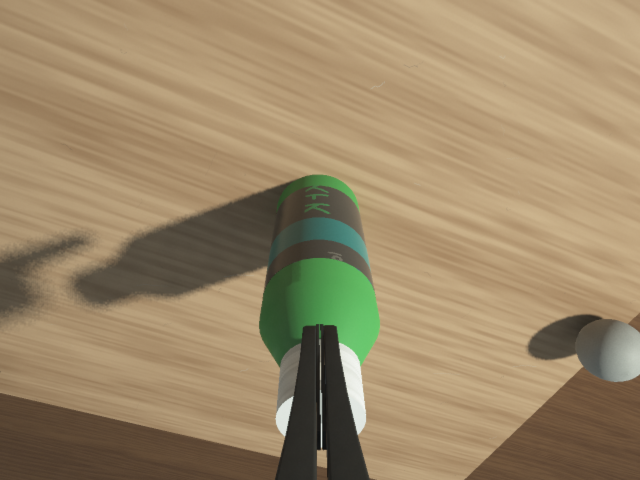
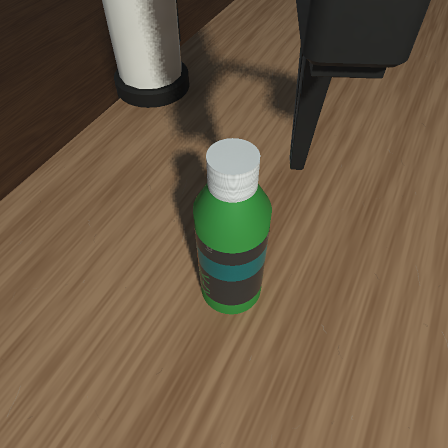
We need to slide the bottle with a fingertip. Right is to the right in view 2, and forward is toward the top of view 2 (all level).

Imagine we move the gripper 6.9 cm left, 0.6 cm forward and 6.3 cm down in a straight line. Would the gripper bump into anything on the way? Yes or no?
Yes
